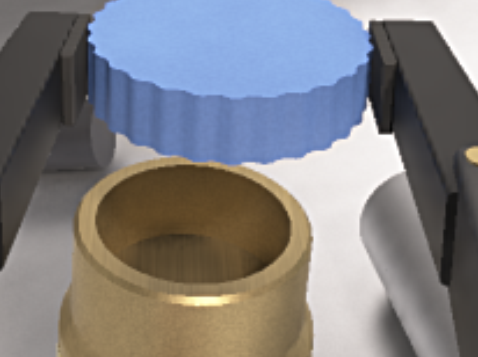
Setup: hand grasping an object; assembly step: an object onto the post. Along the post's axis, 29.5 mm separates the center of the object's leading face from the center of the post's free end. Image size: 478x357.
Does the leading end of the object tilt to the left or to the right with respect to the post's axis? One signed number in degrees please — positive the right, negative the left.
2

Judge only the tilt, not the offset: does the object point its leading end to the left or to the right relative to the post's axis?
right

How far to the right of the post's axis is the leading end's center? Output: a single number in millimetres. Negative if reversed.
5

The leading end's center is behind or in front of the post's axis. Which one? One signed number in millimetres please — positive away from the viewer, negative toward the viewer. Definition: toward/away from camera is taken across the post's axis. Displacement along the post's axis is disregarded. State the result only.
-1

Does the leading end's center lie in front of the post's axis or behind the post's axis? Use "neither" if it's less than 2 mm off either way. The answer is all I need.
neither

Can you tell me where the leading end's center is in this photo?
(227, 89)

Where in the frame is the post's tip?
(193, 218)

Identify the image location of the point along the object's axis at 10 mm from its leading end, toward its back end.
(229, 40)

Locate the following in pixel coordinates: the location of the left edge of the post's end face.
(80, 209)

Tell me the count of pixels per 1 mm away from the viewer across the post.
3.1

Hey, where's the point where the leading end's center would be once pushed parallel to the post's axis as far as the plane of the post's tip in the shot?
(216, 224)

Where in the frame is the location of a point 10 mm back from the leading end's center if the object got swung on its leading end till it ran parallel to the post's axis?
(231, 40)
